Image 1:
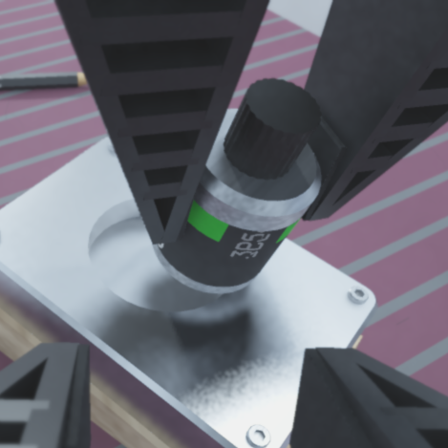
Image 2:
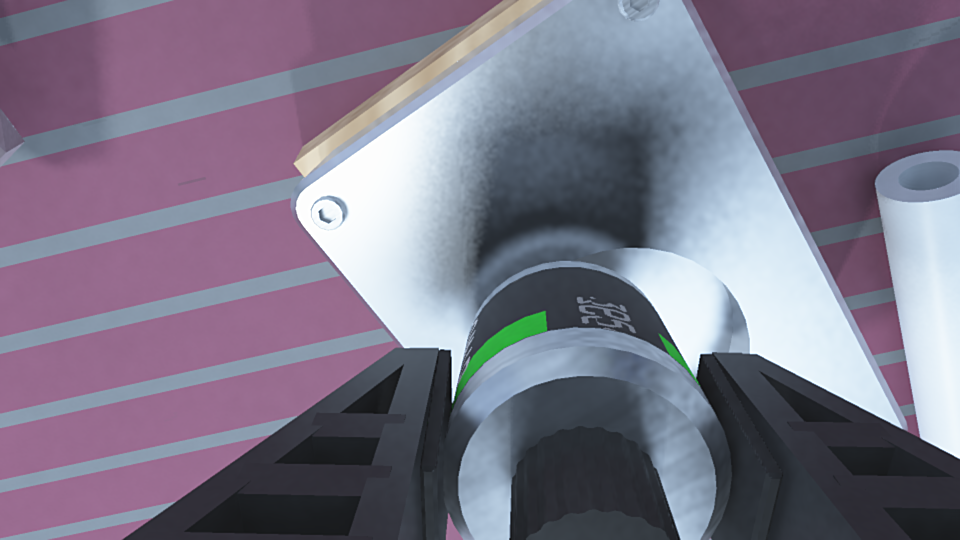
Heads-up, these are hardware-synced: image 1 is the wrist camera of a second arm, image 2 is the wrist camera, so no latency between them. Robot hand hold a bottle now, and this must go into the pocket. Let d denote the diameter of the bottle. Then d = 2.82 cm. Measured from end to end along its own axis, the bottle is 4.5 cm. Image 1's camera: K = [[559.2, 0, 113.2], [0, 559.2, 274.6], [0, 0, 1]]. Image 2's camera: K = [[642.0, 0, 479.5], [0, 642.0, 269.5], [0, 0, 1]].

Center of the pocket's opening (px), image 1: [162, 249]
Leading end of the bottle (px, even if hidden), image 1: [205, 247]
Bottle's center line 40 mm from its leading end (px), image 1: [271, 126]
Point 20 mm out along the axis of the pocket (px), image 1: [177, 191]
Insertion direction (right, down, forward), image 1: [-0.10, 0.61, 0.79]
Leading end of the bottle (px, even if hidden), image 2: [564, 351]
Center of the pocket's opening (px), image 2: [623, 363]
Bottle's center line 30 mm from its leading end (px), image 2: [582, 472]
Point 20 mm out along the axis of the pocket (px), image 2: [652, 450]
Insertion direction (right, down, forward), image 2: [0.02, -0.40, 0.92]
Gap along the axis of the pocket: 3.1 mm
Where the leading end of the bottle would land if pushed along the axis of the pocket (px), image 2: [562, 340]
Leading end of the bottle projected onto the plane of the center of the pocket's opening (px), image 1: [202, 255]

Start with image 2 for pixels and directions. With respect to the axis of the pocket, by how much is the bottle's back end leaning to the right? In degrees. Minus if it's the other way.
-0.4

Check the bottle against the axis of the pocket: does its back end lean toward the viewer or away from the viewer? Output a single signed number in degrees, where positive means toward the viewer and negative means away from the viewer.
7.4

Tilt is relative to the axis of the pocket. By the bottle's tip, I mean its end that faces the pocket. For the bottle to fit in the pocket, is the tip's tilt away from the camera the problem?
Yes

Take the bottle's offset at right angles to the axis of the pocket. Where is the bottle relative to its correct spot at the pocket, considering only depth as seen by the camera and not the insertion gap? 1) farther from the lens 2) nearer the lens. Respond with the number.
2

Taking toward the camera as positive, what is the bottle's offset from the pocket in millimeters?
6.3 mm

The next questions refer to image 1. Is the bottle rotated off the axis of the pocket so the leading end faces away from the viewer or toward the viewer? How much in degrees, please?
Away, 4.5°

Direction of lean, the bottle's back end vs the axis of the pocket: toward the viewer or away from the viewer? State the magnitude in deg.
Toward, 4.5°
